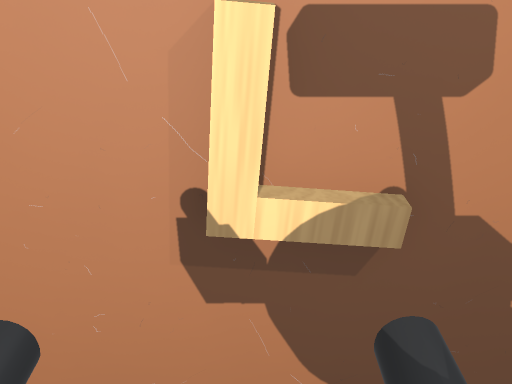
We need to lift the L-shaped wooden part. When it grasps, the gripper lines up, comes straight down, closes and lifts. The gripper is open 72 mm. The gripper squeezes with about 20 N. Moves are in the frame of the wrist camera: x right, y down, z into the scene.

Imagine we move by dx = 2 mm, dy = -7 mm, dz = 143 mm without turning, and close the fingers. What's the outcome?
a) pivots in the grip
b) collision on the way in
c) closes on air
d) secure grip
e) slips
b

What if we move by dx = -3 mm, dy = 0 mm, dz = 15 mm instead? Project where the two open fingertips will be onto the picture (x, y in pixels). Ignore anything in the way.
[58, 323] and [345, 320]

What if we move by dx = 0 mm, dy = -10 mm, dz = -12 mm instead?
[8, 315] and [390, 311]

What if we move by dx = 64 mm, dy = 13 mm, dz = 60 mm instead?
[306, 322] and [508, 320]

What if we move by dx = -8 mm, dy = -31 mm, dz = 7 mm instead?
[19, 198] and [329, 196]
